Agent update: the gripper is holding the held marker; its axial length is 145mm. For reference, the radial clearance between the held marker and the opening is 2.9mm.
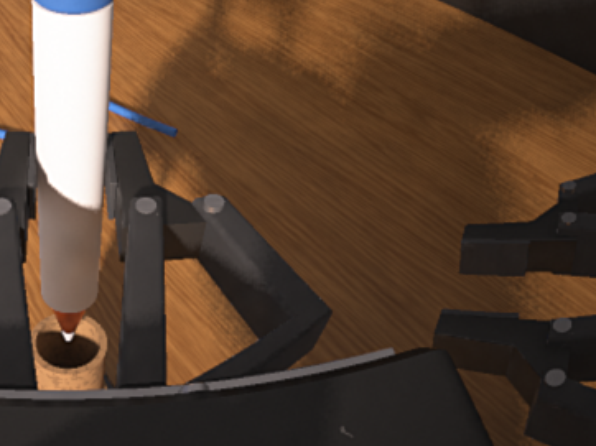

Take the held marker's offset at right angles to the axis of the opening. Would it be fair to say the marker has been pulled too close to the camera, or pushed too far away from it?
pulled
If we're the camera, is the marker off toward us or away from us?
toward us
